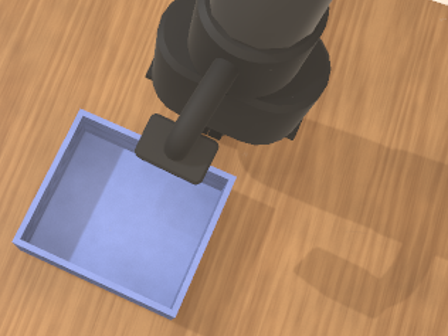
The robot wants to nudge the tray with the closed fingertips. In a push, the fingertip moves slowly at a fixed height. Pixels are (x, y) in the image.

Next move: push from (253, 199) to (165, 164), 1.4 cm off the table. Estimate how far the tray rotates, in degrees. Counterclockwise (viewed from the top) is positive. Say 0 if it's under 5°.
30
